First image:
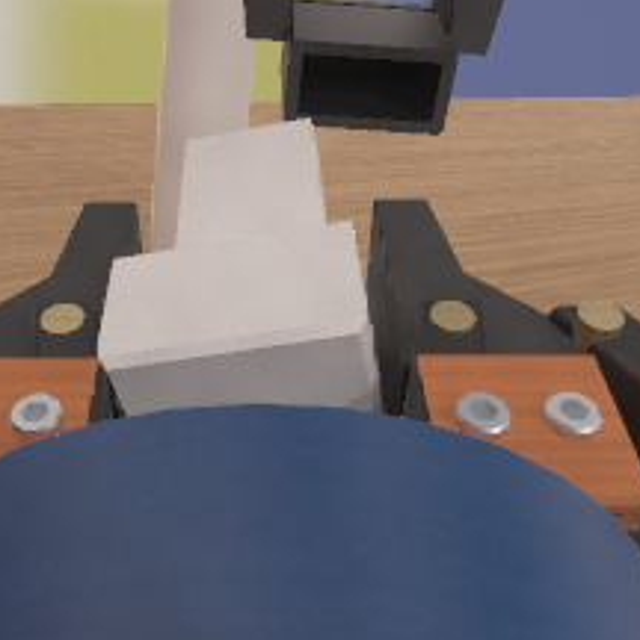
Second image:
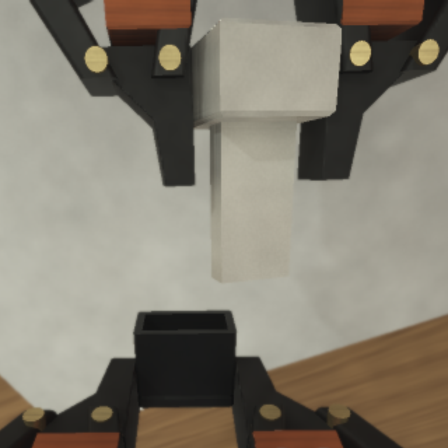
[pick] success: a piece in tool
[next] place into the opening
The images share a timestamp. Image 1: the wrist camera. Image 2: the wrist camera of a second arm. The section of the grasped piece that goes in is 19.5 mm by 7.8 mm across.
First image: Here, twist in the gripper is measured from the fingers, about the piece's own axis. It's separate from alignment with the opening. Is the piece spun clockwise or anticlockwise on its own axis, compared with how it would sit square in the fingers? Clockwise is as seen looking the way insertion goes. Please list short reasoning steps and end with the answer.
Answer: Across its leading end, its midline runs from (192, 160) to (314, 138)
Square in the fingers, that would run from (190, 150) to (315, 148)
So it's rolled about 11° anticlockwise
Answer: anticlockwise
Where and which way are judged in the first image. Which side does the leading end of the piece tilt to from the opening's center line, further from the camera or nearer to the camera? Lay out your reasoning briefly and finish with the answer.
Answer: Leading end at (253, 149)
50 mm back along its center line: (255, 396)
If it were straight, that would be at (248, 364)
The difference has a component of 34.5 px further from the camera
At about 6.99 px/mm, that's 34.5 / 6.99 = 4.9 mm
Its tail end leans asin(4.9 / 50) = 6° that way, so its leading end points nearer to the camera
Answer: nearer
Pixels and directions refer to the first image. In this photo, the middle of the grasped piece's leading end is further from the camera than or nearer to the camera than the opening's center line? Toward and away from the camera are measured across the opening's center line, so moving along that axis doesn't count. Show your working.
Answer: The first image: leading end at (253, 149), opening at (368, 88)
The second image: leading end at (249, 276), opening at (184, 321)
Let g be the gap along the axis, d the offset away from the first image's camera, and s the offset to the right in the first image
s ≈ -19.2 mm
In the first image it looks 4.6 mm out along the axis: 0.42 g + 0.9 d + 0.14 s = 4.6
In the second image it looks 12.1 mm out along the axis: 0.91 g + 0.4 d - 0.08 s = 12.1
Solving: g = 10.1 mm, d = 3.4 mm
Answer: further
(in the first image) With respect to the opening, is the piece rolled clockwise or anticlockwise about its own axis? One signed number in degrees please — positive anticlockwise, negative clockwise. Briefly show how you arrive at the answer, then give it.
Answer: Across its leading end, its midline runs from (192, 160) to (314, 138)
Matched to the opening, that would run from (190, 146) to (315, 153)
So it's rolled about 16° anticlockwise
Answer: 16
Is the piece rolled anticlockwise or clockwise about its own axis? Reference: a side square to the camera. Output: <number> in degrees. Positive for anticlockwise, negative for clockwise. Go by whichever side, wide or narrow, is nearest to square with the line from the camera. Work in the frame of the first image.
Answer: 11
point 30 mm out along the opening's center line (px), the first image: (391, 179)
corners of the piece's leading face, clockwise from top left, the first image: (186, 140), (310, 117), (319, 159), (198, 180)
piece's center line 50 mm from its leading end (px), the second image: (253, 66)
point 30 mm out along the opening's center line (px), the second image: (183, 206)
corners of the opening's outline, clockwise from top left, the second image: (145, 314), (224, 313), (227, 329), (142, 330)
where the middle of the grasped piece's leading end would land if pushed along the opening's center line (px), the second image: (247, 309)
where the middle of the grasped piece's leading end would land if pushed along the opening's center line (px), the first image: (253, 122)
